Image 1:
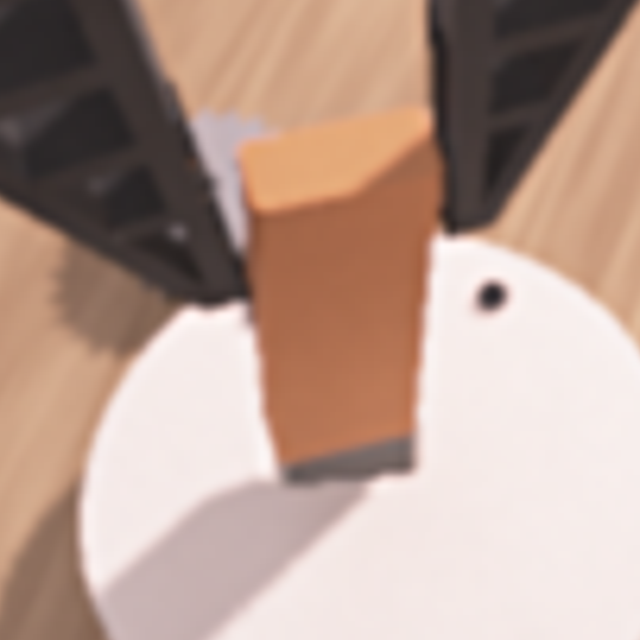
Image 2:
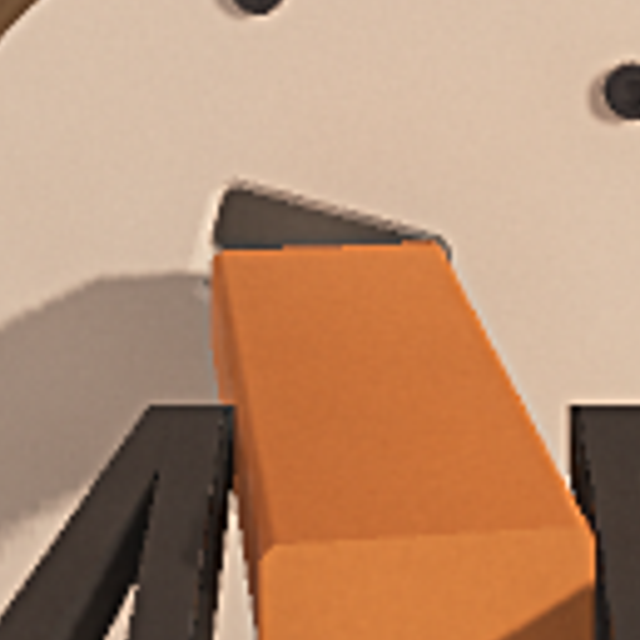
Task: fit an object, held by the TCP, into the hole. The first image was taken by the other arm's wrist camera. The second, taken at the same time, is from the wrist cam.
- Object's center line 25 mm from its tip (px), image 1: (338, 311)
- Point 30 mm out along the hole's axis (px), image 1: (302, 329)
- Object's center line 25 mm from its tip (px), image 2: (367, 419)
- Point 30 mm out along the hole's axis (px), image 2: (303, 393)
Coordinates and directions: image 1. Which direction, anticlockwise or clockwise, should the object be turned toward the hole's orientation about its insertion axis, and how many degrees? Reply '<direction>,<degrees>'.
clockwise,16
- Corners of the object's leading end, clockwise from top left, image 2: (210, 251), (444, 242), (443, 346), (211, 357)
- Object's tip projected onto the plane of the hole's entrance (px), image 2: (331, 270)
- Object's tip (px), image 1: (338, 418)
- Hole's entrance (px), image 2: (319, 267)
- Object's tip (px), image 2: (328, 299)
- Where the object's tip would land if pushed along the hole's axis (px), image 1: (347, 447)
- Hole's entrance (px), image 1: (339, 447)
